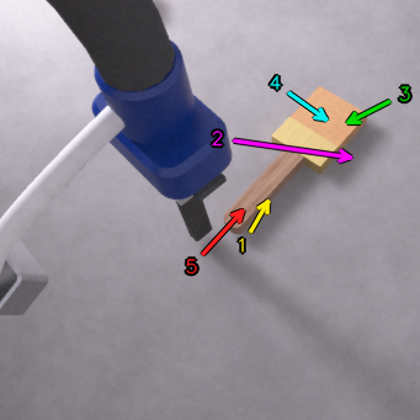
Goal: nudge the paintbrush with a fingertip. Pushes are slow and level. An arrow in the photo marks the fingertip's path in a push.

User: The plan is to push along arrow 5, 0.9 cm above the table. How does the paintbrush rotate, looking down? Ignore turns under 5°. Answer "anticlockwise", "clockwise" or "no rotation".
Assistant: no rotation
